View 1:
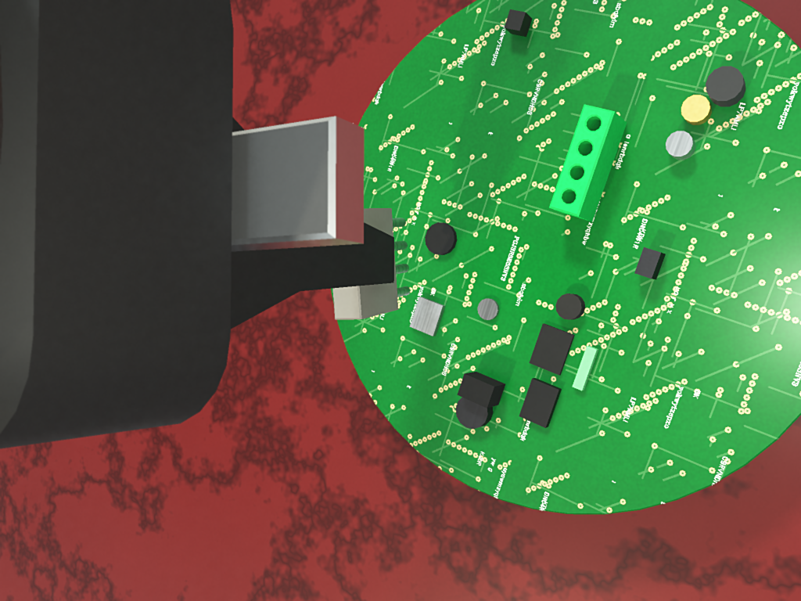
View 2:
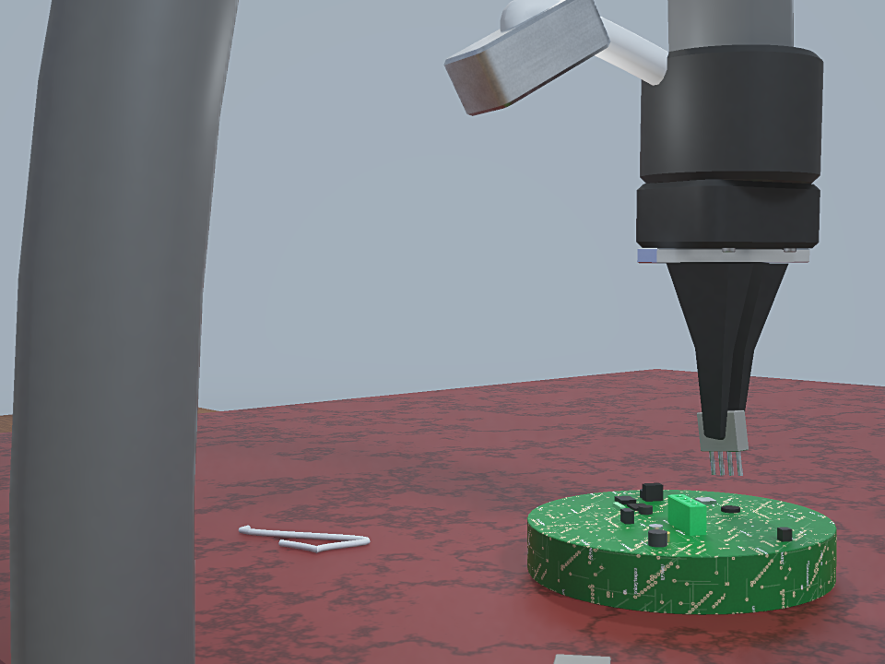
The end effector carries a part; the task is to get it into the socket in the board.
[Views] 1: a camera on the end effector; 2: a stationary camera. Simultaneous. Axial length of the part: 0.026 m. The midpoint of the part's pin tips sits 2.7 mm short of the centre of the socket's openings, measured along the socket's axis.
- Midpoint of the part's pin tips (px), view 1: [404, 256]
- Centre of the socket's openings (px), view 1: [580, 160]
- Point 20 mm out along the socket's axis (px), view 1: [550, 141]
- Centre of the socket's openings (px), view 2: [686, 499]
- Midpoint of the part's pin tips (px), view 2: [727, 475]
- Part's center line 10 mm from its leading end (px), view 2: [724, 451]
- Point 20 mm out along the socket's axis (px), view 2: [686, 447]
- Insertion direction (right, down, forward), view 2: [0.01, 1.00, 0.06]
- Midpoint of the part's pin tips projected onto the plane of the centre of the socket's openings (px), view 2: [727, 481]
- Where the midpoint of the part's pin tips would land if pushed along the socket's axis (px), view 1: [409, 257]
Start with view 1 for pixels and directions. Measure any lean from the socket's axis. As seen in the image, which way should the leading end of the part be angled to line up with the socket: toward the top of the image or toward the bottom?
bottom
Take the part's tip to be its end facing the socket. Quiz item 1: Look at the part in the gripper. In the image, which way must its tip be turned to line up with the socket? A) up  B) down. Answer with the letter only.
B
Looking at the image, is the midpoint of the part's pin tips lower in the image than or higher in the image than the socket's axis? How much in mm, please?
30 mm lower
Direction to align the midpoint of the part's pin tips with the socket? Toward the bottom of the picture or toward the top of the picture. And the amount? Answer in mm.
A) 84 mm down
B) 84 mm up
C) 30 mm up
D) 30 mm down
C
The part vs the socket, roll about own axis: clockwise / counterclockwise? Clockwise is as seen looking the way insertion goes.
Counterclockwise
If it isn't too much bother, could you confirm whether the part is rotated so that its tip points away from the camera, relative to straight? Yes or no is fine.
Yes
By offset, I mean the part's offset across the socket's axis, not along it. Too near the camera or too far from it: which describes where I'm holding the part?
Too far from it.
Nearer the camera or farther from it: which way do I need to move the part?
Nearer the camera.
